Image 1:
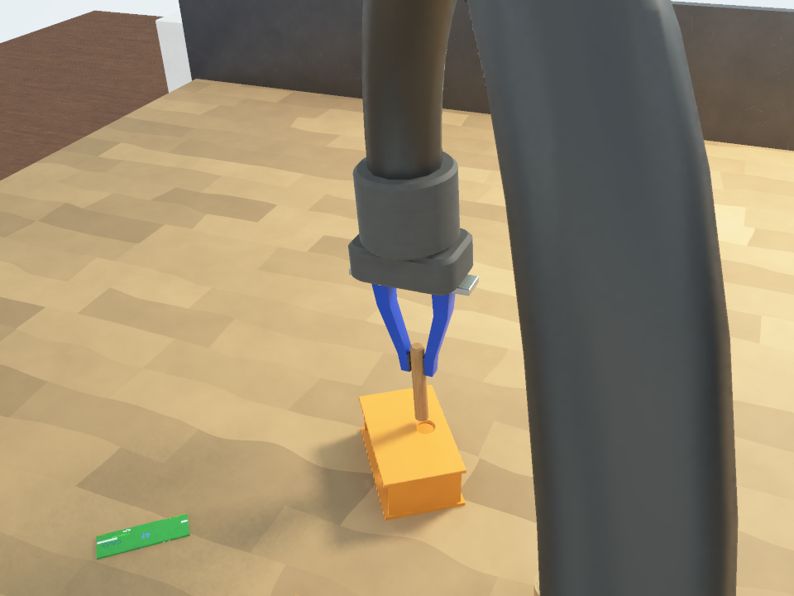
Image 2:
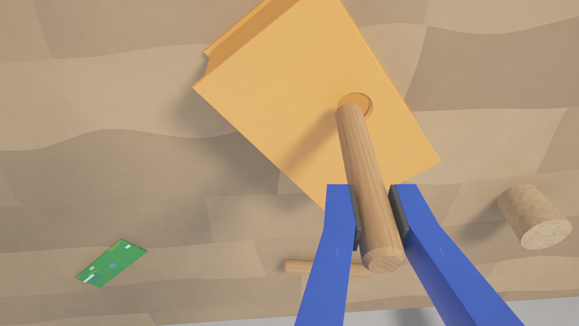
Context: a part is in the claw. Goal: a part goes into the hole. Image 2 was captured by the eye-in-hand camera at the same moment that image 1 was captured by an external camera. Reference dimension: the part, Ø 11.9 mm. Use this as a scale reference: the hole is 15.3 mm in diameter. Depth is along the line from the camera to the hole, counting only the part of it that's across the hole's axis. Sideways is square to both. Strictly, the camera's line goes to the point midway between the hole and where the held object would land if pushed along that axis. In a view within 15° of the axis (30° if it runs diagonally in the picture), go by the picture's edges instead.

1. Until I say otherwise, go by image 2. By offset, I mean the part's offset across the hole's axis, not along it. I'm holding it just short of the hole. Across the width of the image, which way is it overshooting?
To the left.

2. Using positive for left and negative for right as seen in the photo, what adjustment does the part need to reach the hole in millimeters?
-2.7 mm

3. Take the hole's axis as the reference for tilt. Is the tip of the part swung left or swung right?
It's swung right.

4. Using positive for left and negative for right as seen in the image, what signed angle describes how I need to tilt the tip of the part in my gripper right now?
3°

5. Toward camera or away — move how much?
4.0 mm away from the camera.

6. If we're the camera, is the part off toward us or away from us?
toward us

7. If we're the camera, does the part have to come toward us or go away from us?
away from us
